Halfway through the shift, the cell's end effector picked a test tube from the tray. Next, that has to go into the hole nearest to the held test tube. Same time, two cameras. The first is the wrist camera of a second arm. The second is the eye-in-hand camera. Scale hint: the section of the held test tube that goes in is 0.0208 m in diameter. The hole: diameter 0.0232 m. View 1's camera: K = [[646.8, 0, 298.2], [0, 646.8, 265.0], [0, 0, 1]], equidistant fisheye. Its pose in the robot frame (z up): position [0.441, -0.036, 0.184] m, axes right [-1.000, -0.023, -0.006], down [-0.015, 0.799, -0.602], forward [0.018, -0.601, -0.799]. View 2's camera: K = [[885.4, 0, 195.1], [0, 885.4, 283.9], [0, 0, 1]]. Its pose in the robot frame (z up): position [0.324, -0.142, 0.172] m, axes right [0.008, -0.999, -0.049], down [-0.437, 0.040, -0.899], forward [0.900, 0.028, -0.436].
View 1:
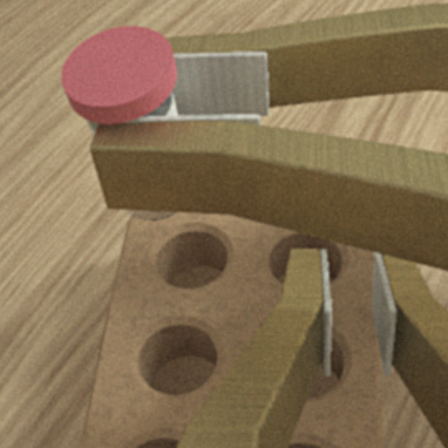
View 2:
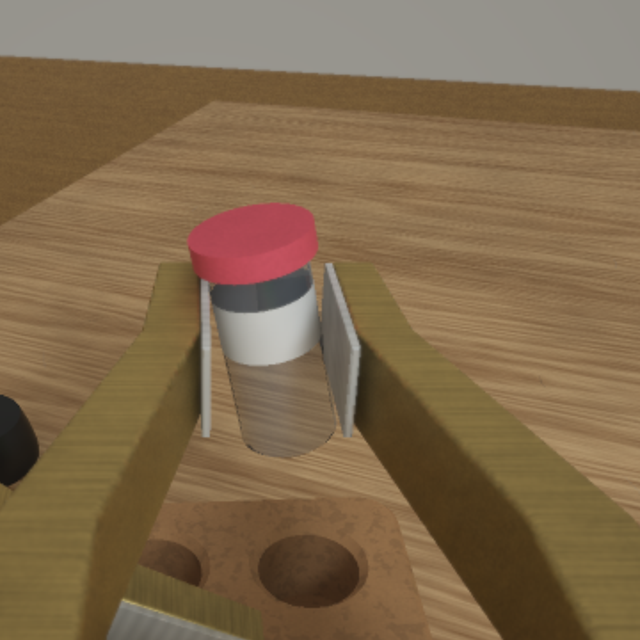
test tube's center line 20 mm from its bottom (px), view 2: (274, 352)
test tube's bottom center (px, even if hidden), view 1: (156, 190)

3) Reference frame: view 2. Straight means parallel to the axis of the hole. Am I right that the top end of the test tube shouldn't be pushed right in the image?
No
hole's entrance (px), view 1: (191, 255)
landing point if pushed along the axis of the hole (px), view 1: (175, 264)

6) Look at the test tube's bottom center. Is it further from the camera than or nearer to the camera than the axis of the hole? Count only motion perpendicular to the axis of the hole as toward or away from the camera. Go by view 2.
further

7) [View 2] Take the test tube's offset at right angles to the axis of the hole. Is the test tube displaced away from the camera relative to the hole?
Yes
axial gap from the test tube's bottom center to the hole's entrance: 33.5 mm
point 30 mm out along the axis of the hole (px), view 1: (176, 189)
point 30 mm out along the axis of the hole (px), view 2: (309, 456)
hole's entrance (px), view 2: (308, 562)
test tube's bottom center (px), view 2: (289, 430)
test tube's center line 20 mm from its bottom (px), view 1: (141, 144)

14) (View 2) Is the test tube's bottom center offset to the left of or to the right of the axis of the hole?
left
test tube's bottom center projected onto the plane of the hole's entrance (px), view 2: (289, 549)

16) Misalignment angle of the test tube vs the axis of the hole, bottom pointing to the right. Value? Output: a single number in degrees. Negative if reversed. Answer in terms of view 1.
3

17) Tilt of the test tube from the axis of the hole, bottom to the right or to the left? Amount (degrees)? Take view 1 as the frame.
3° right

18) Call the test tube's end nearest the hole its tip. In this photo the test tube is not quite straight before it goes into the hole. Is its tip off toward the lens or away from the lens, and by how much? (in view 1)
Away from the lens, 9°

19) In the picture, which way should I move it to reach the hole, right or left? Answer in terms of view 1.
right

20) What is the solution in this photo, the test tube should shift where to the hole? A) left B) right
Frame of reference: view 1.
B
